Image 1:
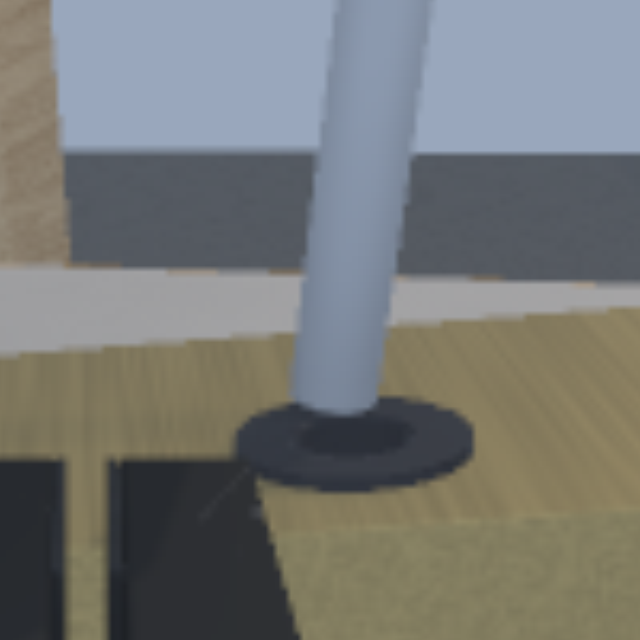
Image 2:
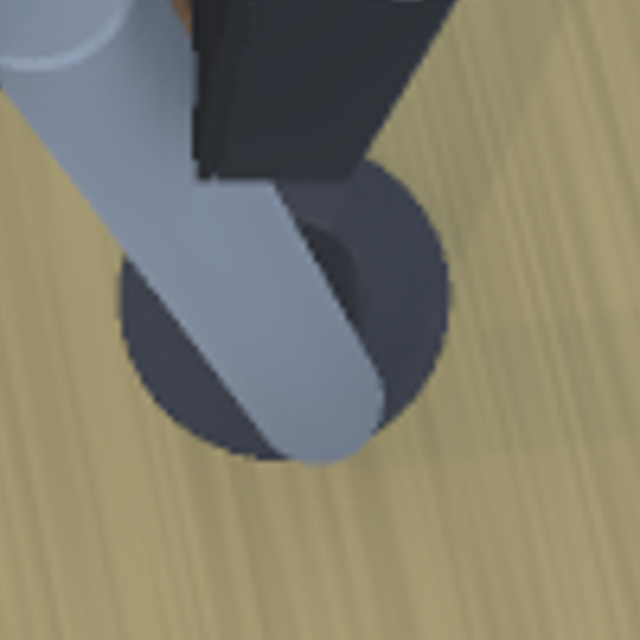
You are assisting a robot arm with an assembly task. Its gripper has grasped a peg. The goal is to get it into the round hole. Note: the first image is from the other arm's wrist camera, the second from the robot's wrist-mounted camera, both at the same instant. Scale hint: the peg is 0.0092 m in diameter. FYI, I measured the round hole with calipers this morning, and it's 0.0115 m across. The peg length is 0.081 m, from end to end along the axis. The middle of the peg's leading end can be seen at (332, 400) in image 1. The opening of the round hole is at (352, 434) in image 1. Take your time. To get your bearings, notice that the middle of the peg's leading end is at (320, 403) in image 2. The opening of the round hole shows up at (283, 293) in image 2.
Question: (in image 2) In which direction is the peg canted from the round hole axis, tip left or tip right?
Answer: Right
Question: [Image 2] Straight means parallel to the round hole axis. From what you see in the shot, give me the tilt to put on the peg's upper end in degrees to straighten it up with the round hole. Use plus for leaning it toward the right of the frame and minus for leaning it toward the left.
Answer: 8°
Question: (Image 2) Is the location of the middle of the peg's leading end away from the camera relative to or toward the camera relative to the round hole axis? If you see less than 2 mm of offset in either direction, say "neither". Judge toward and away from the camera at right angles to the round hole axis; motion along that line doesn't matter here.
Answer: Toward
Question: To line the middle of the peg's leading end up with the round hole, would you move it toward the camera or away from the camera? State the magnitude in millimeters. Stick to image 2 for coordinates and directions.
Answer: Away, 8.6 mm
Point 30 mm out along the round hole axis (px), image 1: (347, 133)
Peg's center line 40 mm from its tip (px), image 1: (383, 5)
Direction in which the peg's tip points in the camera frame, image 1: [-0.06, 0.90, 0.44]
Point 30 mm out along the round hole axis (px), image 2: (269, 160)
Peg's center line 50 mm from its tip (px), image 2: (176, 183)
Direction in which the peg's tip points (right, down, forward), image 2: [0.26, 0.29, 0.92]
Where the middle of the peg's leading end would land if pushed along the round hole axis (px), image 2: (320, 406)
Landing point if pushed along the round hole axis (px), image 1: (332, 406)
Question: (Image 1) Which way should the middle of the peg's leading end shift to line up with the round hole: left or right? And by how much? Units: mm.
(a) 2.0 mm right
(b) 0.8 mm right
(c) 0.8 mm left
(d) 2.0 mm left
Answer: a
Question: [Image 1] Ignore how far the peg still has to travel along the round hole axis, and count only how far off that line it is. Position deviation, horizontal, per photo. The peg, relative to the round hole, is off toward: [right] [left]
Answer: Left
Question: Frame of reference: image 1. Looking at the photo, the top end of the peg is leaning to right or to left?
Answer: right
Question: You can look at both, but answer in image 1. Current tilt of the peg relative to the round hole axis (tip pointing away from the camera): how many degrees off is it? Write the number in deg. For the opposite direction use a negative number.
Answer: 1
